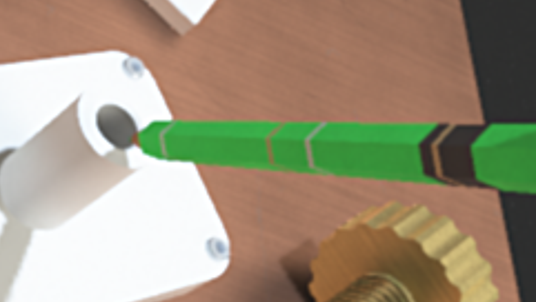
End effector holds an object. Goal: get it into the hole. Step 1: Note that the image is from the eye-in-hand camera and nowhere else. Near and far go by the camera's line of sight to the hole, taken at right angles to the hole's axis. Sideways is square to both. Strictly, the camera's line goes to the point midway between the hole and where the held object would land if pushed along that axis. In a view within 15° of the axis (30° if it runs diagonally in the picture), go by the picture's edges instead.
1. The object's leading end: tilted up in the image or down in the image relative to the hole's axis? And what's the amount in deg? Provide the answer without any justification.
up, 16°
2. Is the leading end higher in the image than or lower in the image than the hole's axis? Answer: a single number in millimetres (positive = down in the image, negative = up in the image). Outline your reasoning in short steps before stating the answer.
Leading end at (130, 139), hole at (119, 123)
Gap along the axis ≈ 1.9 mm
Pushed straight in, it lands at (125, 143)
Its miss has a component of 18.9 px down in the image
Scale that way ≈ 5.36 px/mm
Offset = 18.9 / 5.36 = 3.5 mm
Final answer: +3.5
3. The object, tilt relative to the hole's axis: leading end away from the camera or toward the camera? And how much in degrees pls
away, 26°
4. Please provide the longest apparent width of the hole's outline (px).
52 px
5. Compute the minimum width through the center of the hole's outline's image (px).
36 px
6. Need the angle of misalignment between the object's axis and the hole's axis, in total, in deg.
30°
